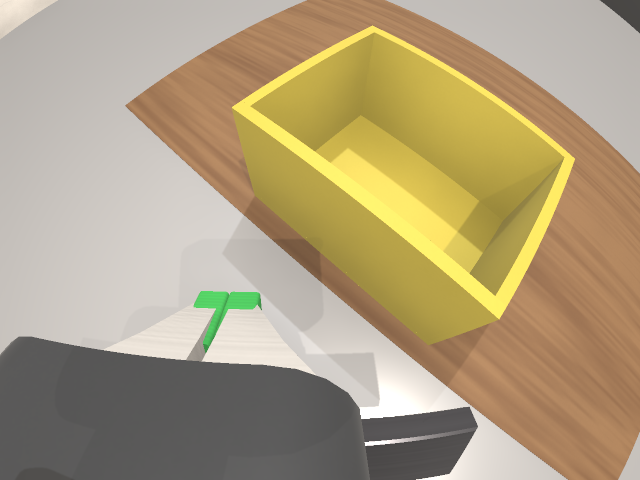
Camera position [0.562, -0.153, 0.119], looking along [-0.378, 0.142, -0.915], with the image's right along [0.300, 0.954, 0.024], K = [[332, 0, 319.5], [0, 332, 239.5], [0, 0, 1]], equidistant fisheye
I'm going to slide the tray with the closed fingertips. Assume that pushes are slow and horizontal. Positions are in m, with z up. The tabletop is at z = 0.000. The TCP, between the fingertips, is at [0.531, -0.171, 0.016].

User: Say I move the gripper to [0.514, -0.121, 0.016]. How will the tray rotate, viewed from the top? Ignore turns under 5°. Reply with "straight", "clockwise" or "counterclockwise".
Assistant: straight

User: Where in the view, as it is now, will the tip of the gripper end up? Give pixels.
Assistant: [356, 215]

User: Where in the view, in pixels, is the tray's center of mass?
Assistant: [402, 181]

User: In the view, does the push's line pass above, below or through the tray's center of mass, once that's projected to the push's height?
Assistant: Through it

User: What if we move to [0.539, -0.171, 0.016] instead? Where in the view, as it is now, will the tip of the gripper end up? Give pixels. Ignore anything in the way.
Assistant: [236, 323]
